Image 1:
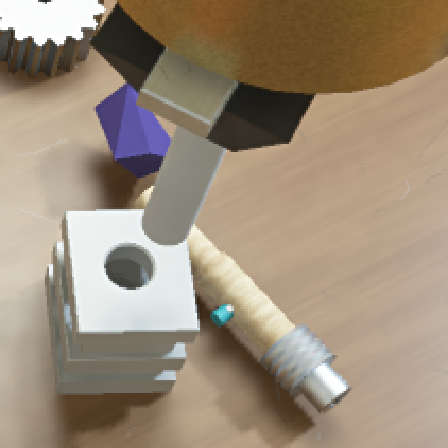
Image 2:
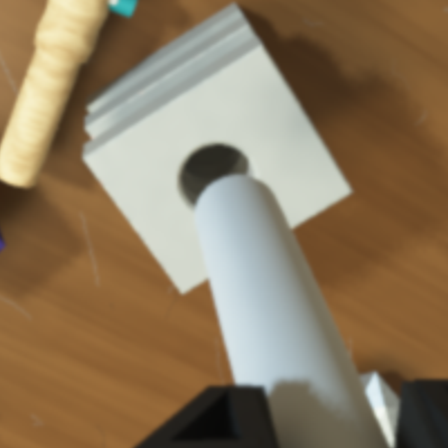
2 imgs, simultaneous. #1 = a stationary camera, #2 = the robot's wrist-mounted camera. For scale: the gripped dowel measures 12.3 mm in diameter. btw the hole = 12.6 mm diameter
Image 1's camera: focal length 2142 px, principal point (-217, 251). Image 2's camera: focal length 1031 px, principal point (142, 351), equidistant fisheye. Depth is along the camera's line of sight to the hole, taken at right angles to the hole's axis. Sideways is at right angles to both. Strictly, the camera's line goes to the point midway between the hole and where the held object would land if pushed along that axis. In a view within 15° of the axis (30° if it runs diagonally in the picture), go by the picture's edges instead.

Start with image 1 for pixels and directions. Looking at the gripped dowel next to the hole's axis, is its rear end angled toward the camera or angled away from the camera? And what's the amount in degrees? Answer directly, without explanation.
Toward, 1°
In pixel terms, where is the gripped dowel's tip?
(166, 224)
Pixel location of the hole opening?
(129, 266)
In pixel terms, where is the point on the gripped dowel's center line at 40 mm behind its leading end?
(199, 144)
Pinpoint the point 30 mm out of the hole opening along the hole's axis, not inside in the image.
(150, 210)
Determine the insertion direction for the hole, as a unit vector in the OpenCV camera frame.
[-0.03, 0.46, 0.89]
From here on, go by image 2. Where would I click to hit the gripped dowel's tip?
(237, 215)
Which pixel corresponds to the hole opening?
(217, 180)
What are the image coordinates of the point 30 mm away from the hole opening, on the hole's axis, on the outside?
(238, 252)
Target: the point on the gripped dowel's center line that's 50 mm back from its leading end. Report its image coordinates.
(303, 400)
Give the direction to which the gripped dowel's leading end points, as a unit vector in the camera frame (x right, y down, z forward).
[-0.05, -0.49, 0.87]
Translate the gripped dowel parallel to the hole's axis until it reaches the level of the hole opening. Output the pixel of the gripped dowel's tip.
(218, 153)
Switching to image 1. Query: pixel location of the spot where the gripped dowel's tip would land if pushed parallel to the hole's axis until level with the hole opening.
(145, 274)
